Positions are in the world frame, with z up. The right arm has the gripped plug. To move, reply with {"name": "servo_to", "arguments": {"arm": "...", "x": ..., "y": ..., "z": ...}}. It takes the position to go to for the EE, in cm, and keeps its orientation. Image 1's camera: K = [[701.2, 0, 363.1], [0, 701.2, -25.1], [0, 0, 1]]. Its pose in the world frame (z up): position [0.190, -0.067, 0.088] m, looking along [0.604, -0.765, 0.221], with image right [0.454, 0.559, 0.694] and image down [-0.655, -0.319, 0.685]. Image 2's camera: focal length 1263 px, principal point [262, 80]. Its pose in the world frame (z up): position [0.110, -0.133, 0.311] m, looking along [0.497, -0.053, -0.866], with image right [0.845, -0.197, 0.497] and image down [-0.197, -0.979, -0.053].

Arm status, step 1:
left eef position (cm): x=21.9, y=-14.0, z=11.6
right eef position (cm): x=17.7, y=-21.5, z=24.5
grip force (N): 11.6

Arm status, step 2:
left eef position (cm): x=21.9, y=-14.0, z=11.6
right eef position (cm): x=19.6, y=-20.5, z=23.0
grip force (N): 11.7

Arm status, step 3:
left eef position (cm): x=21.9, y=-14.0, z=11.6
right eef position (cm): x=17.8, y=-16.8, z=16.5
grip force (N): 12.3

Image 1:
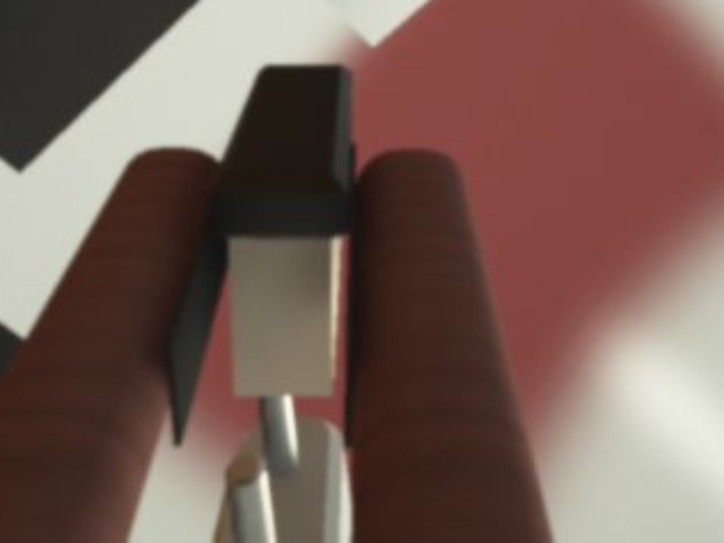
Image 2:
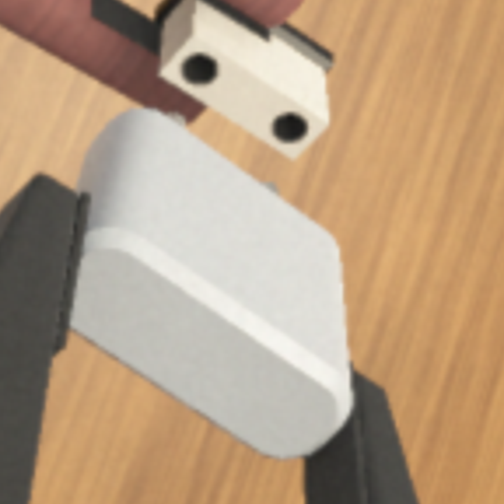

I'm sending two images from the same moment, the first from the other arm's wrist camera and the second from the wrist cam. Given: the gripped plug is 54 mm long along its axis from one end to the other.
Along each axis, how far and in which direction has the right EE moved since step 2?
x=-1.8, y=3.7, z=-6.5
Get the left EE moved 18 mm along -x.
{"name": "servo_to", "arguments": {"arm": "left", "x": 20.1, "y": -14.0, "z": 11.6}}
